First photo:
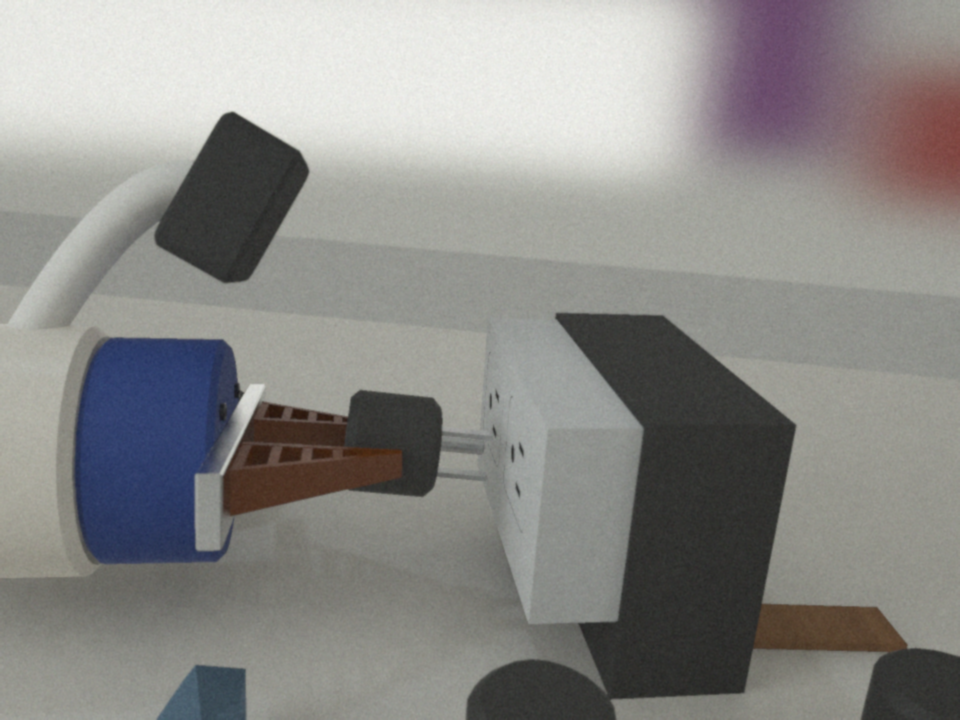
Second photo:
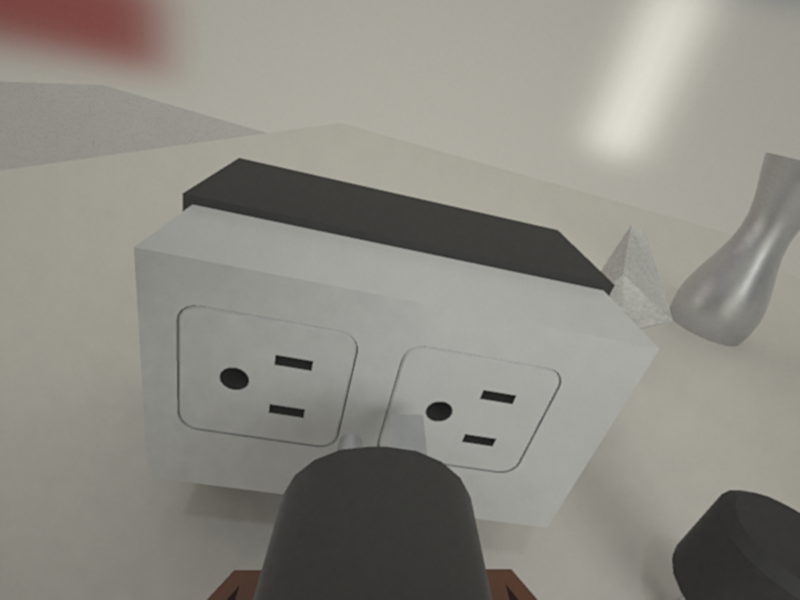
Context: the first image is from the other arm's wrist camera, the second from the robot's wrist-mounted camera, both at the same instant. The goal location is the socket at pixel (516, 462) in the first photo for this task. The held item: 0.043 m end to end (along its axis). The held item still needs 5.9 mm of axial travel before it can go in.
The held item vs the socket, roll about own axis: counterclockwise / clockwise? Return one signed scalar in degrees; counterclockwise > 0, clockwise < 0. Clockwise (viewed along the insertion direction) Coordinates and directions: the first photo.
11
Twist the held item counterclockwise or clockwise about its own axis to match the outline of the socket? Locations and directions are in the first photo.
clockwise
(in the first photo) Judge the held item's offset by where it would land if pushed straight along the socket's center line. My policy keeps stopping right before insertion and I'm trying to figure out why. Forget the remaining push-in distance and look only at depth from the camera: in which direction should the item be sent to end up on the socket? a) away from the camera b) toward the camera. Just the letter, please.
b
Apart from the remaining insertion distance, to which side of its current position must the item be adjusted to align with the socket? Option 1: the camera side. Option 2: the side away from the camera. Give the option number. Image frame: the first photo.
1
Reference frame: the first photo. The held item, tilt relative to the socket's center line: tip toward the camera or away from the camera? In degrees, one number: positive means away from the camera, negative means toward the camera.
1
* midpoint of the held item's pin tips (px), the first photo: (486, 452)
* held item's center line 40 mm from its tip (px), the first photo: (357, 439)
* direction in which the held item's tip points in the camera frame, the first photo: [0.98, 0.11, 0.16]
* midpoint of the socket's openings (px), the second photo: (465, 415)
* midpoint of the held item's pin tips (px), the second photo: (379, 441)
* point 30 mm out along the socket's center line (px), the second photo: (497, 556)
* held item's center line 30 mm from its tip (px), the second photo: (374, 593)
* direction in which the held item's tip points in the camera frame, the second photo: [-0.02, -0.39, 0.92]
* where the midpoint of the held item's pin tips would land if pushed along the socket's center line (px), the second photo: (380, 420)
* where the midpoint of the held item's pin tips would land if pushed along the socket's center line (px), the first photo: (504, 452)
